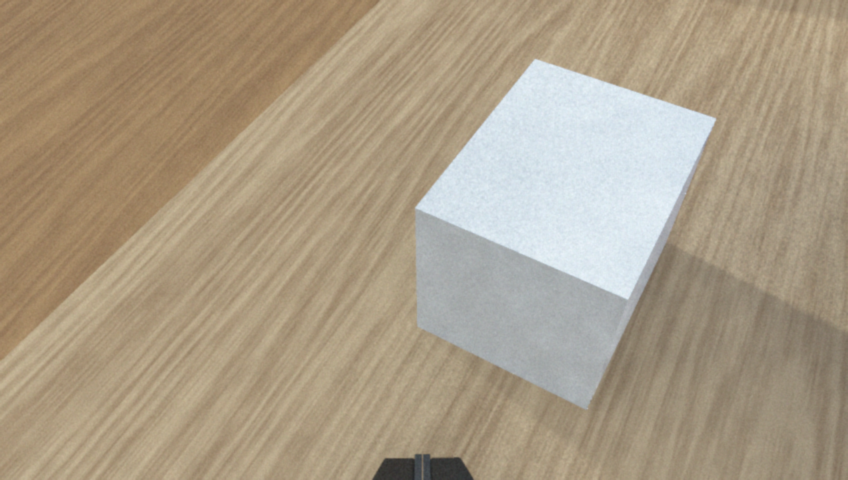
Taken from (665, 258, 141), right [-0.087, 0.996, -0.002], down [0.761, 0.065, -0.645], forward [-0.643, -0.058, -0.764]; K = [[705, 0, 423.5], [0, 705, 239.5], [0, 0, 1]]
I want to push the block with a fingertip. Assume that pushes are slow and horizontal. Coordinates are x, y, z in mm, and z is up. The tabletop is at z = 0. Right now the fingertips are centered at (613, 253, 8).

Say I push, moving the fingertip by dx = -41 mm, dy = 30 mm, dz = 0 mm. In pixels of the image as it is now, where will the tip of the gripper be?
(568, 311)

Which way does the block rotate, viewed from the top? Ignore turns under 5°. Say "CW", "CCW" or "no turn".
CCW
